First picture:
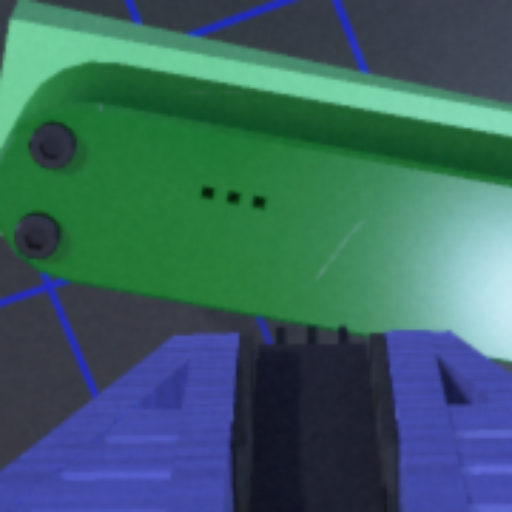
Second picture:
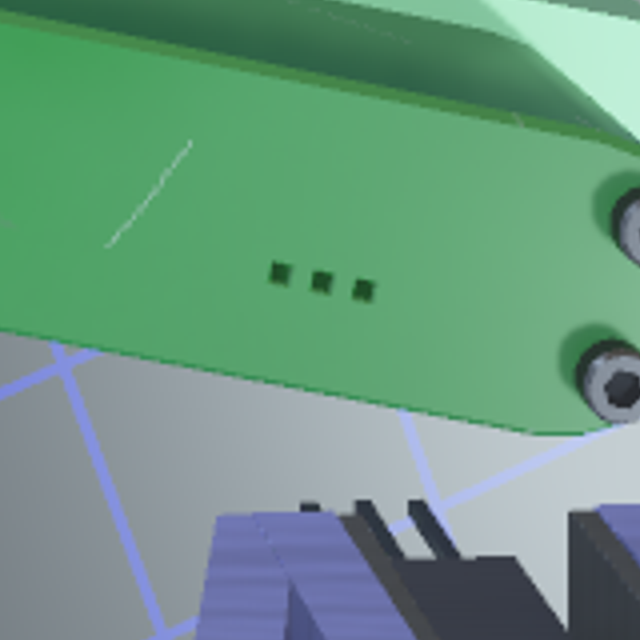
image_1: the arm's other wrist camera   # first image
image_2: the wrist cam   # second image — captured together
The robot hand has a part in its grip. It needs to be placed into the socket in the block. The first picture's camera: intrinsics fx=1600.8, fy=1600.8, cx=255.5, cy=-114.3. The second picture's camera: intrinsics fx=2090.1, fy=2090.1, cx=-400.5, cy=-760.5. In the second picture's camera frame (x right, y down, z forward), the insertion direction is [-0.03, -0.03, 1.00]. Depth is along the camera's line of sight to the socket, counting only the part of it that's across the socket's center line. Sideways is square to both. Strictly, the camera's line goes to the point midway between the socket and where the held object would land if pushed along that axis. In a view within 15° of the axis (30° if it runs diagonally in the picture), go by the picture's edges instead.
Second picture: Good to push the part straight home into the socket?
Not yet. Twist the part 12° clockwise, as seen from its back end. Move the part 4.7 mm to the right and 6.0 mm further from the camera. Then slide it straight in.
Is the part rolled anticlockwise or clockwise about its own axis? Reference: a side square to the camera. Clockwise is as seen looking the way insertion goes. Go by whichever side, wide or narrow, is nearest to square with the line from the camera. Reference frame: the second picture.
clockwise
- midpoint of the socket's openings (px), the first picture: (233, 198)
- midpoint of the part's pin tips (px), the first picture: (311, 330)
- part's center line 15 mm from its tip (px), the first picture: (314, 420)
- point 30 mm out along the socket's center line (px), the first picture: (219, 335)
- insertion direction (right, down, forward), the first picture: [0.02, -0.17, 0.99]
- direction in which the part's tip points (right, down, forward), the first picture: [0.02, -0.17, 0.99]
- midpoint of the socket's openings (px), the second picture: (322, 282)
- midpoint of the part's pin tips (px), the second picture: (362, 508)
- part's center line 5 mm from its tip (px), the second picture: (406, 580)
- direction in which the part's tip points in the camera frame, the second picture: [-0.03, -0.03, 1.00]
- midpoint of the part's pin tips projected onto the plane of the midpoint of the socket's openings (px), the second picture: (199, 243)
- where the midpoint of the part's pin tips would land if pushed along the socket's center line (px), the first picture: (309, 220)
